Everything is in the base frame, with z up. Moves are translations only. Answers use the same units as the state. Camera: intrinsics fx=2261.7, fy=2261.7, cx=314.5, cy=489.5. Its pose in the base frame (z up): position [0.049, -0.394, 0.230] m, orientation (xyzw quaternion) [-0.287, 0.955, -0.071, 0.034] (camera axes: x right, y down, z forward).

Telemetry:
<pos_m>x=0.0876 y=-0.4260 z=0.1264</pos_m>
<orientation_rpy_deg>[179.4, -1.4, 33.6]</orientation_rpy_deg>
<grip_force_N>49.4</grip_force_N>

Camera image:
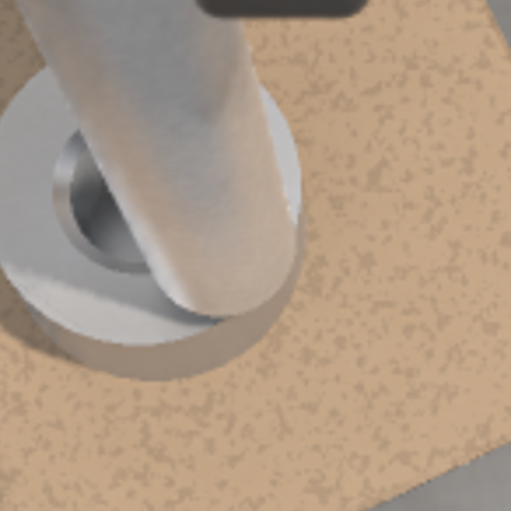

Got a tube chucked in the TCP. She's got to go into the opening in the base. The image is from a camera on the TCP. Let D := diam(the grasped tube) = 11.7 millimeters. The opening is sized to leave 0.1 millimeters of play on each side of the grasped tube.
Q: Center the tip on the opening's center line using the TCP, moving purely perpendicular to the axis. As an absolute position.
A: x=0.0969 y=-0.4274 z=0.1264
